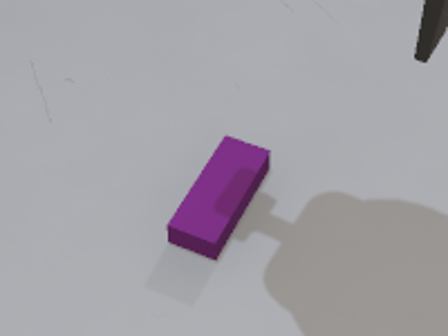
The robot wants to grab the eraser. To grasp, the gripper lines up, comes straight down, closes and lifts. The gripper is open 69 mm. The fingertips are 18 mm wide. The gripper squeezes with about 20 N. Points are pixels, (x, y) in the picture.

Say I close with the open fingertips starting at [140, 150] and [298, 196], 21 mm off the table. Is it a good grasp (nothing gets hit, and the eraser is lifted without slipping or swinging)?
No
